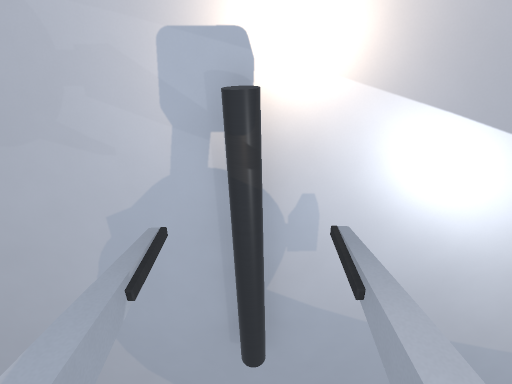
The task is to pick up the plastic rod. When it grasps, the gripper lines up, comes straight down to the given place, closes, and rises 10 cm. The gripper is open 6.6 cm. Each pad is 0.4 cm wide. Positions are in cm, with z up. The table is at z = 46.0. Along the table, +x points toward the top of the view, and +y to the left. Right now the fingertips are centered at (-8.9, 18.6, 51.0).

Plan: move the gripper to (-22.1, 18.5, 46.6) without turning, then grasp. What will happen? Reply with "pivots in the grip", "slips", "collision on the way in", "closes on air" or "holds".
holds
